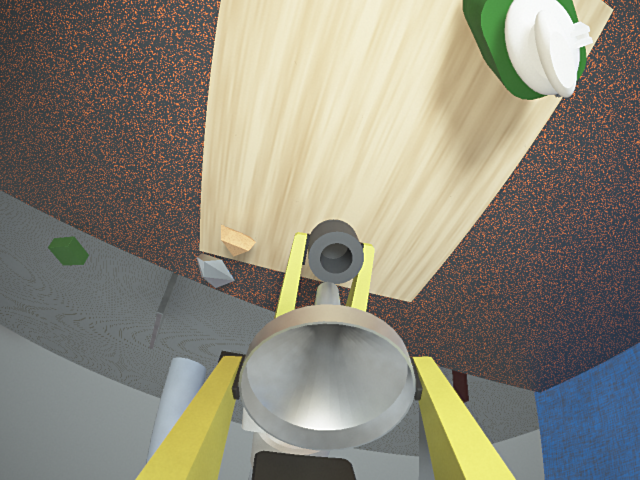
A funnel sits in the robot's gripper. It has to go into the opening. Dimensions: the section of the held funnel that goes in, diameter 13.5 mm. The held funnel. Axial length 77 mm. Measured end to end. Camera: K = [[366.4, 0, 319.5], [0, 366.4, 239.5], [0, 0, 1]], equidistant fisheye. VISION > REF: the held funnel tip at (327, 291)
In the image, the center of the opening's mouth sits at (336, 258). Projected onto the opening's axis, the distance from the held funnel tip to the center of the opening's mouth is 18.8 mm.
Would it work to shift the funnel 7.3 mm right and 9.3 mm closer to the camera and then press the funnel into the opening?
Not yet. Swing the funnel's rear end 3° right, pivoting on its leading end. Then make that move, and push it straight in.

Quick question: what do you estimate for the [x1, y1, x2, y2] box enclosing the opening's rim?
[320, 243, 352, 273]

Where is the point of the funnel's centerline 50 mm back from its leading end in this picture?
(327, 349)

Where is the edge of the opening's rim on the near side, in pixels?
(333, 243)

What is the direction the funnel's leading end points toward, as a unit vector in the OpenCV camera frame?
[0.02, -0.31, 0.95]

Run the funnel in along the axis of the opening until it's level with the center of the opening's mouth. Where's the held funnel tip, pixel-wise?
(325, 276)

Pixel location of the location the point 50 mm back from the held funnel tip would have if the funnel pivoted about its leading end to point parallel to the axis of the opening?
(334, 348)

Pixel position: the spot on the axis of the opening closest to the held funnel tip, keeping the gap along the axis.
(339, 272)
